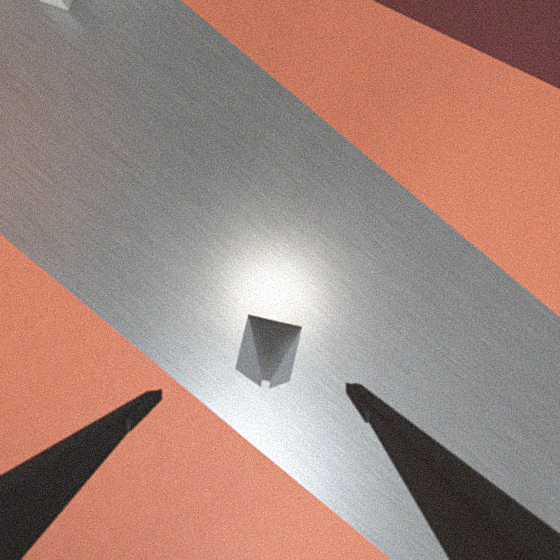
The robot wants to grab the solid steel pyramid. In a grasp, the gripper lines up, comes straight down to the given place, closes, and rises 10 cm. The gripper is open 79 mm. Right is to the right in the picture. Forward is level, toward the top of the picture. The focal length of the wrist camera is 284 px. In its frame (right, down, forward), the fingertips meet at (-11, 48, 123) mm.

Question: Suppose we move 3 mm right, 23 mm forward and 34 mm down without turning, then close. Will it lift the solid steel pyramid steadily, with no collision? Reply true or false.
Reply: false
